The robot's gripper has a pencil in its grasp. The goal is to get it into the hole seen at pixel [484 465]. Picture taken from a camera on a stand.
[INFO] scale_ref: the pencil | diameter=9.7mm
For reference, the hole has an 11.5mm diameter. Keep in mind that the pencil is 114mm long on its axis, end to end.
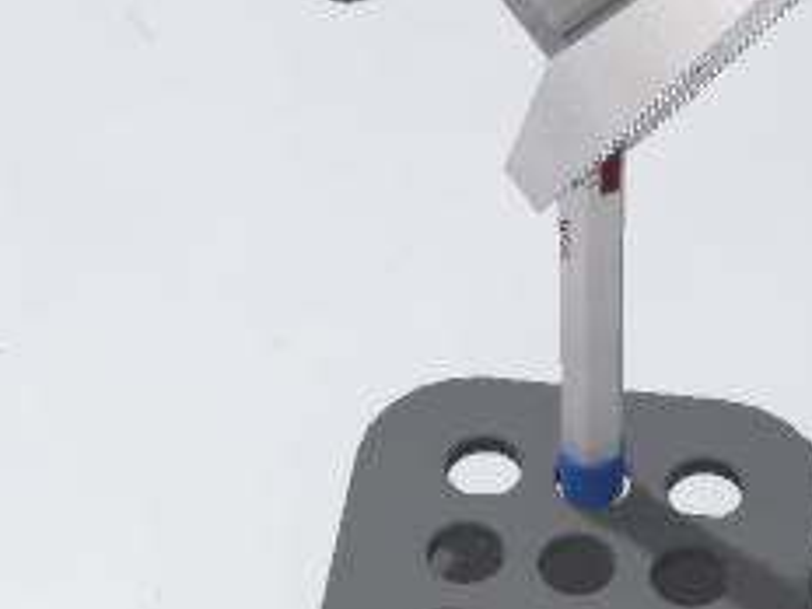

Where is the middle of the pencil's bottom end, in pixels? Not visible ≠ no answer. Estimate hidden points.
[592, 488]

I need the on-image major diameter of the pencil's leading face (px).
51 px

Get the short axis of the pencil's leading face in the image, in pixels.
39 px

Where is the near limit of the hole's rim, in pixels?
[484, 494]

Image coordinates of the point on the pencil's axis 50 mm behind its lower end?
[591, 266]

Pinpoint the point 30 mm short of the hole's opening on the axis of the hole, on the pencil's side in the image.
[479, 335]

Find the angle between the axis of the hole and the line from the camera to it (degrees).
39.3 degrees

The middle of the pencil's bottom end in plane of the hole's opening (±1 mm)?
yes

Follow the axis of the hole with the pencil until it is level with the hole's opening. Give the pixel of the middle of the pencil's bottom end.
[592, 488]

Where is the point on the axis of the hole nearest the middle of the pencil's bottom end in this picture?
[484, 464]

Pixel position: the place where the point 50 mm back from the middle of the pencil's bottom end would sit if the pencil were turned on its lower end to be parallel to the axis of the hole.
[591, 266]

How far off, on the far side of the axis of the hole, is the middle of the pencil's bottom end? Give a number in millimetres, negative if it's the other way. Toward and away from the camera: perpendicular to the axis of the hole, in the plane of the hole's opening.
-5

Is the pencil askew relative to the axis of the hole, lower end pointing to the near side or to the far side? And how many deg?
0.0 degrees

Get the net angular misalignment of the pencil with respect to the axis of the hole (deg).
0.0 degrees
